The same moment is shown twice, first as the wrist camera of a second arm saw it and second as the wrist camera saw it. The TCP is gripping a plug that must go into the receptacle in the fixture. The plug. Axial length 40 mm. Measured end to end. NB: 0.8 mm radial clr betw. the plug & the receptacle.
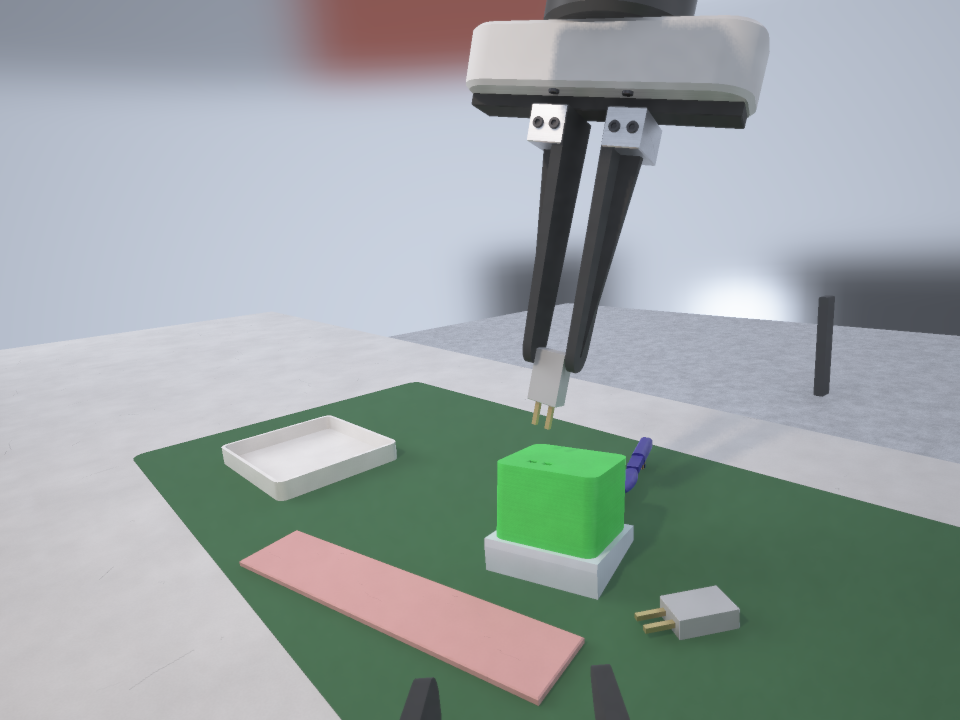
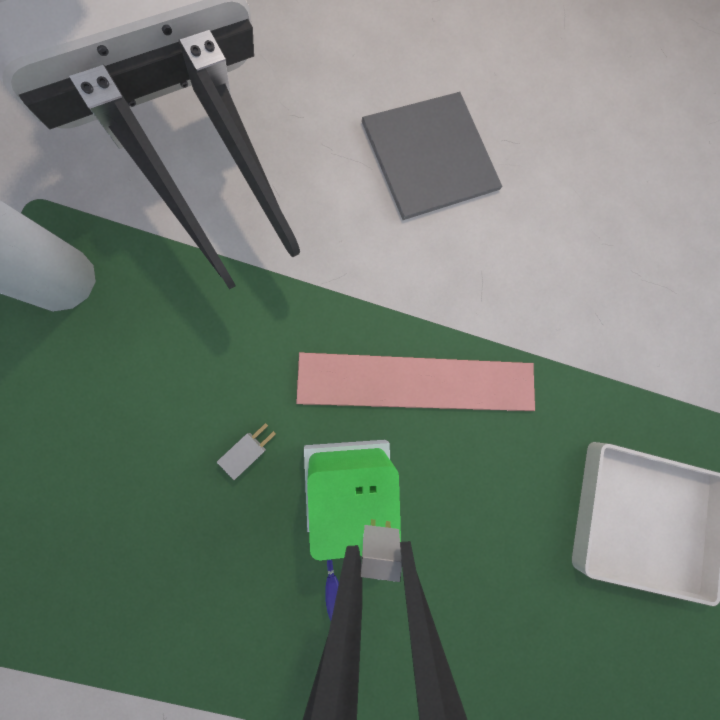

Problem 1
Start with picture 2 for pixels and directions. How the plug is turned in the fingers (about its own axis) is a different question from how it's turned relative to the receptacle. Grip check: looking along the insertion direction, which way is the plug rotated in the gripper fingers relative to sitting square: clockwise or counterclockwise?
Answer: Clockwise
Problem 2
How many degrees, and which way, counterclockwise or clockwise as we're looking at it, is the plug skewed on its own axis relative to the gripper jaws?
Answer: 12 degrees clockwise
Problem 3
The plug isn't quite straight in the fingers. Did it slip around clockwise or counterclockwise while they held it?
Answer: It slipped around clockwise, 12 degrees.
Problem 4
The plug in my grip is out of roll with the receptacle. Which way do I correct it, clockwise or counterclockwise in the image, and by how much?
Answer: Counterclockwise, by 8°.
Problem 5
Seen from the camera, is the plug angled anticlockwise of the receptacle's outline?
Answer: No
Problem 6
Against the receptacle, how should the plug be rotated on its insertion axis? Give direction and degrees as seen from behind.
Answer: Anticlockwise 8°
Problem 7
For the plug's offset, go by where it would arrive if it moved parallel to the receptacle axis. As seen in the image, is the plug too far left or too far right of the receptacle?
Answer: Too far right
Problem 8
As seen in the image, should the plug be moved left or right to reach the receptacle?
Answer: Left
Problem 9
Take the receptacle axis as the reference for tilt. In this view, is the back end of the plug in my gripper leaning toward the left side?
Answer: Yes
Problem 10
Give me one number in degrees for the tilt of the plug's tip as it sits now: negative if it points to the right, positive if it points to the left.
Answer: -10°
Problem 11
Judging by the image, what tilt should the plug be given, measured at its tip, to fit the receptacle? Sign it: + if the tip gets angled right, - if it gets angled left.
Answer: -10°
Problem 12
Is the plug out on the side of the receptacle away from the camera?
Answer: Yes
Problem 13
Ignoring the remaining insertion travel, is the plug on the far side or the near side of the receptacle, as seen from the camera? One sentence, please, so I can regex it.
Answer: It is on the far side.
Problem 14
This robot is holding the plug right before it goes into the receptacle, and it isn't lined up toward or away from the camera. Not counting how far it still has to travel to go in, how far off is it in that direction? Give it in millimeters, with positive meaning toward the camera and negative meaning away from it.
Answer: -13 mm
